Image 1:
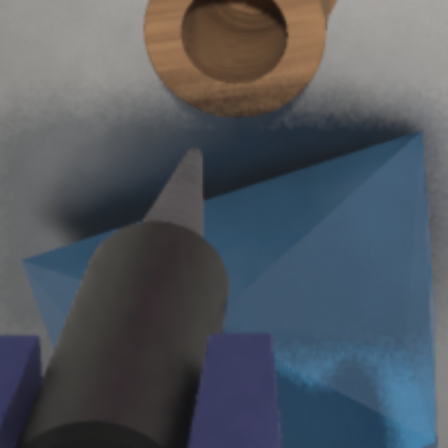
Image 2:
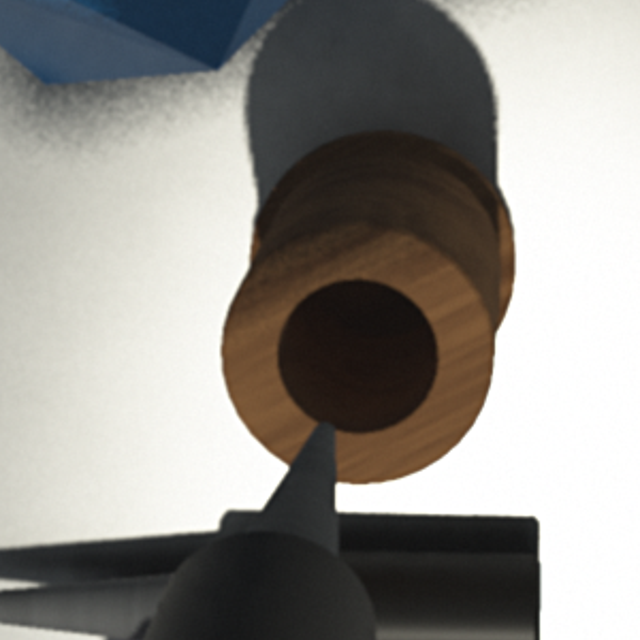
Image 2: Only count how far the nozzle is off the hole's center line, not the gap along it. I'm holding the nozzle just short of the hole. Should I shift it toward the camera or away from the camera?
I should shift it away from the camera.
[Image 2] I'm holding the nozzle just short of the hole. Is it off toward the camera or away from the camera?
It's off toward the camera.
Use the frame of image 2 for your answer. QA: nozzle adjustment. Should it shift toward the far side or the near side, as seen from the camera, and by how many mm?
Far side, 4.5 mm
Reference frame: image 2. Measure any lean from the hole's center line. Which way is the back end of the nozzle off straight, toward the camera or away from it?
Away from the camera, by 3°.
